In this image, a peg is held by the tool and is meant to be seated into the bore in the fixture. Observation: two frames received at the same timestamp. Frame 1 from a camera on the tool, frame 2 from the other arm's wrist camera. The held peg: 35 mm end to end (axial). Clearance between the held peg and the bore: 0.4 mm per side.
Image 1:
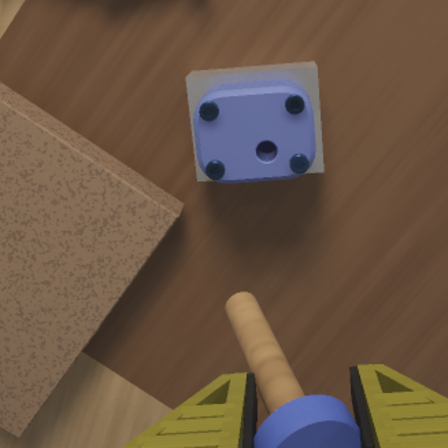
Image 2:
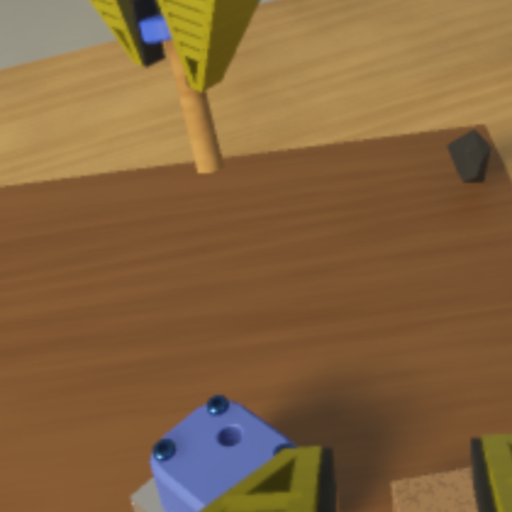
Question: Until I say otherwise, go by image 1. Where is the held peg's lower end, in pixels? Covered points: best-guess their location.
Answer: (240, 306)
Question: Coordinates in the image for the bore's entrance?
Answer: (266, 151)
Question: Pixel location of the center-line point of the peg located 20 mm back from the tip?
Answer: (277, 384)
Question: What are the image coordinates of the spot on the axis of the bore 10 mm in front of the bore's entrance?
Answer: (266, 160)
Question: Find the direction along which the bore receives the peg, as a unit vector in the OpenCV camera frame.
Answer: [0.01, -0.23, 0.97]
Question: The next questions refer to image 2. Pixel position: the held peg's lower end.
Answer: (210, 169)
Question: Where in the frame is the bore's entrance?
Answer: (230, 435)
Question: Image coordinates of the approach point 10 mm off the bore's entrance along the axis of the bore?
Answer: (224, 408)
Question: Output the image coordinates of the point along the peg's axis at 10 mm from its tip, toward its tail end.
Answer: (200, 125)
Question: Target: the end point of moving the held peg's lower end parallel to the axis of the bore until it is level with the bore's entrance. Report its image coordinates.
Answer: (257, 429)
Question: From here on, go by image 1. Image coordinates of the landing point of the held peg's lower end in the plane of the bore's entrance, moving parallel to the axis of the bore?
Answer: (254, 171)
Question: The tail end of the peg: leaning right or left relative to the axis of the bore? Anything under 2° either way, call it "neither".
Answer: right
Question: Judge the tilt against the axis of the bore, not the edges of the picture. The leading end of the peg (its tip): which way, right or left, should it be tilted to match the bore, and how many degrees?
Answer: Right, 19.0°
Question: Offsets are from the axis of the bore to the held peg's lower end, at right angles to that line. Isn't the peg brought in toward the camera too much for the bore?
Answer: No
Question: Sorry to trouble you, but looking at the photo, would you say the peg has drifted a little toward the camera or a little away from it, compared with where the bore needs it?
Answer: away
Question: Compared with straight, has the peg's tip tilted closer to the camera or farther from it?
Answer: Closer to the camera.
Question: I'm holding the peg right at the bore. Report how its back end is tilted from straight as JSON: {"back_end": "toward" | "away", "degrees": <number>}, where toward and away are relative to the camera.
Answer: {"back_end": "away", "degrees": 6.0}
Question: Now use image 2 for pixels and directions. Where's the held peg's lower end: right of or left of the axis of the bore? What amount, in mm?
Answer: 7.2 mm right
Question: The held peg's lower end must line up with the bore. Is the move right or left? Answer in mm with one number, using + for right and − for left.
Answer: -7.2
